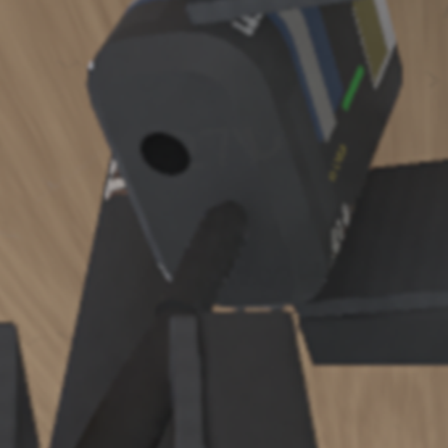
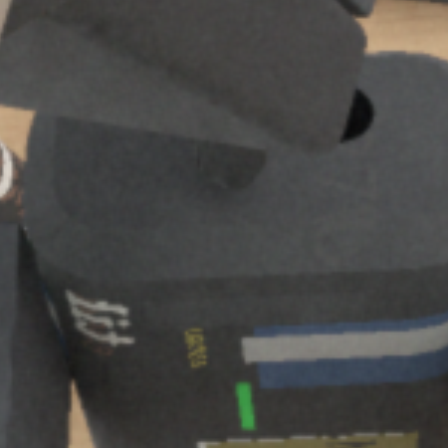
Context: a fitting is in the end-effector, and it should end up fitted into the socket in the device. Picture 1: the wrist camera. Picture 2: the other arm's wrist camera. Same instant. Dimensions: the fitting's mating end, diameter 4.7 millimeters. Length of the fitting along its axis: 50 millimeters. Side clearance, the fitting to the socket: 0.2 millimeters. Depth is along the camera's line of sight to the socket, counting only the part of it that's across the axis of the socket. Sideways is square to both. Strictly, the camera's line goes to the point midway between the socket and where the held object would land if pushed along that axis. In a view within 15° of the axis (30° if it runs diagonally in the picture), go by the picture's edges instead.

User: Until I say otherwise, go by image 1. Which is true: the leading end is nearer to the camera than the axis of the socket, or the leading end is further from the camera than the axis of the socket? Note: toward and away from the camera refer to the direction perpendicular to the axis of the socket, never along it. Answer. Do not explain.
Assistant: Further
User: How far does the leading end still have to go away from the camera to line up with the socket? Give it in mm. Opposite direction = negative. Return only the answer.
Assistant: -2.2
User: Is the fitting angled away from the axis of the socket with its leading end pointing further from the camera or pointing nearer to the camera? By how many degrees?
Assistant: 3.2° nearer
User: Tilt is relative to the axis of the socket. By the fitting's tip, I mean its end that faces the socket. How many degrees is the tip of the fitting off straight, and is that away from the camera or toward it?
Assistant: 3.2°, toward the camera
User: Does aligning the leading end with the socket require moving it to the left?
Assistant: Yes
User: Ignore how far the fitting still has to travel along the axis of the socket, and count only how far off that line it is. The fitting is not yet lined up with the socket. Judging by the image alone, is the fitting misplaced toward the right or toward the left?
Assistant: Toward the right
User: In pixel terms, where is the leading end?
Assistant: (232, 211)
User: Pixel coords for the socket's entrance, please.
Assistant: (165, 154)
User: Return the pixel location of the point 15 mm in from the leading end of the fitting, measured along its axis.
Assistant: (178, 321)
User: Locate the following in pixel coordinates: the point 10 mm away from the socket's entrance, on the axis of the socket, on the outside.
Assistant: (127, 219)
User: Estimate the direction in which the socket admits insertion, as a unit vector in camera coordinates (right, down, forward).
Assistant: [0.31, -0.65, 0.69]
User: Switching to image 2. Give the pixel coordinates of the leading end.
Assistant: (236, 173)
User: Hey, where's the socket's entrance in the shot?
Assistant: (337, 113)
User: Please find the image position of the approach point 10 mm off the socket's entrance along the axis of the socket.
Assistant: (334, 18)
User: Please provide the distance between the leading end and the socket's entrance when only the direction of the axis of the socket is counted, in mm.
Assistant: 0.2
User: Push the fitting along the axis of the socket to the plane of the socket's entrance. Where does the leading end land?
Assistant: (236, 175)
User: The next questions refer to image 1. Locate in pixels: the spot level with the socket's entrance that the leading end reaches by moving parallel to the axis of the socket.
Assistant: (233, 209)
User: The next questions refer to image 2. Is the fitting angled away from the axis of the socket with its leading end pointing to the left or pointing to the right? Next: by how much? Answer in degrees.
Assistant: 2.4° right
